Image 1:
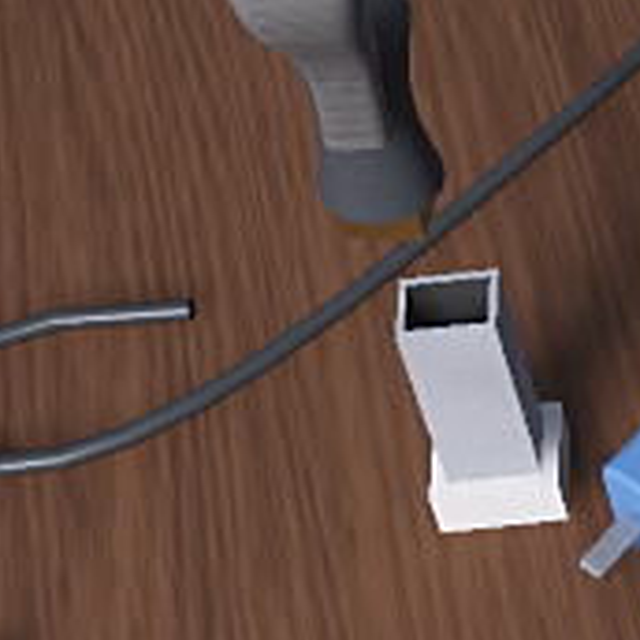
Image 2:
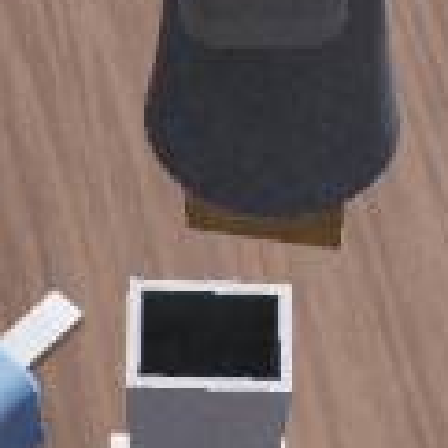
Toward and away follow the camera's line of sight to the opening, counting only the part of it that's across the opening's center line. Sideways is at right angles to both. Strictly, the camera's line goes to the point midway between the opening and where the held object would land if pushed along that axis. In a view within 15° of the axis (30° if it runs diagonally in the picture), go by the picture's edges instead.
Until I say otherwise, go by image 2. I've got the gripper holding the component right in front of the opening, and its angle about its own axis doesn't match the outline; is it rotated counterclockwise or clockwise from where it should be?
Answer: It's rotated 9° clockwise from where it should be.

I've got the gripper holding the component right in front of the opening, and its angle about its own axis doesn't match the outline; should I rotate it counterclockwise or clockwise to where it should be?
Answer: Rotate it 9° counterclockwise.

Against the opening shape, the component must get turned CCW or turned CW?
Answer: CCW

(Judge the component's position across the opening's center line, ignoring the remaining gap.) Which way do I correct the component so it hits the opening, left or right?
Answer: left

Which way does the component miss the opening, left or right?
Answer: right

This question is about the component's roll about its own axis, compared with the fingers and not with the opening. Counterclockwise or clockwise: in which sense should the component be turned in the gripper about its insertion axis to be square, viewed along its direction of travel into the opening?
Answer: Counterclockwise

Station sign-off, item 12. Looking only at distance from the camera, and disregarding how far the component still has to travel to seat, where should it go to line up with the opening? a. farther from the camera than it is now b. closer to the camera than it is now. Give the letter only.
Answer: b

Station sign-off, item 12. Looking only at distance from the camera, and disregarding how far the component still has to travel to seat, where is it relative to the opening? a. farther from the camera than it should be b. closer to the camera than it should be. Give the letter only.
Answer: a

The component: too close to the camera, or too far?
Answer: Too far

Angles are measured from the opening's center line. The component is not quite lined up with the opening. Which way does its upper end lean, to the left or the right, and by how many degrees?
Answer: To the left, 4°
